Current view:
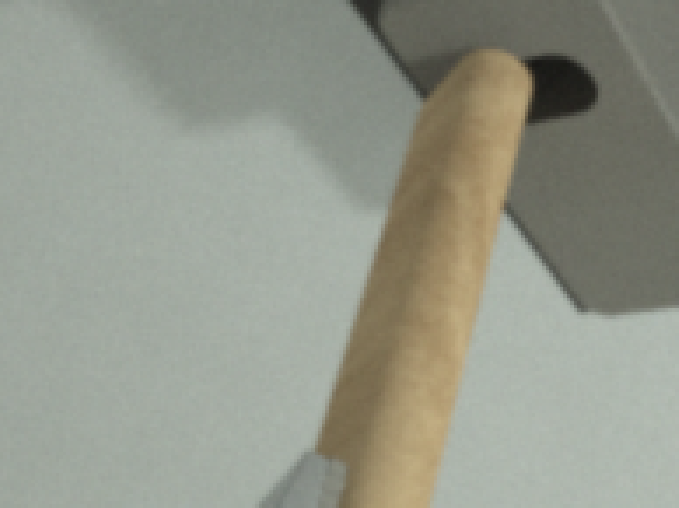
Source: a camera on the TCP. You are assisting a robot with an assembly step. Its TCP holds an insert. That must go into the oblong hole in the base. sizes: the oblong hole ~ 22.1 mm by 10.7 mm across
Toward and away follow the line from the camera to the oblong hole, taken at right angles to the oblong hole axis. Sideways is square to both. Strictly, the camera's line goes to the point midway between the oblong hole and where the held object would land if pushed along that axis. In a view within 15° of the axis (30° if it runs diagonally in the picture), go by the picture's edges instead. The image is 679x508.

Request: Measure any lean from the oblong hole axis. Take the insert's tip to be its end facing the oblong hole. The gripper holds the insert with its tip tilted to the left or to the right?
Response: The tip is tilted to the left.
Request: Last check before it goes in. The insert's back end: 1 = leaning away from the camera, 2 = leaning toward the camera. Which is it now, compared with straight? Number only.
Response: 2
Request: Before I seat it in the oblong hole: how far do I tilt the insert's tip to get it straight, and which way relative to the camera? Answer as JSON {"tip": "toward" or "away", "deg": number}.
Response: {"tip": "toward", "deg": 4}
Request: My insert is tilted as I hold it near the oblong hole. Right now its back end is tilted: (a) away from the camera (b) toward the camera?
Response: b
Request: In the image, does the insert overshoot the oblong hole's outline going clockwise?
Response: No.
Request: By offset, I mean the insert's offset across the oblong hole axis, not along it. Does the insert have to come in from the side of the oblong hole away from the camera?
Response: Yes
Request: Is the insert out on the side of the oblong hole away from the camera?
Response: Yes
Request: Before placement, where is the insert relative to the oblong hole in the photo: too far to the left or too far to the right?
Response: It's too far to the left.
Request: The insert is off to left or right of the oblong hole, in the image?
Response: Left
